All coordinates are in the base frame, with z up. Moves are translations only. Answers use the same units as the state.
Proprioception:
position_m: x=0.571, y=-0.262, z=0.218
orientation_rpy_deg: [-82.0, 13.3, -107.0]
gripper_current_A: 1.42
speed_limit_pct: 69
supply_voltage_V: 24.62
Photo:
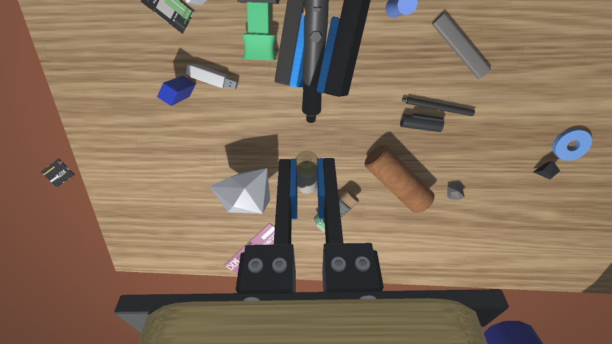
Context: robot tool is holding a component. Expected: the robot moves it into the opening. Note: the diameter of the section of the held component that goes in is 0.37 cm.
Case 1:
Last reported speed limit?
69%
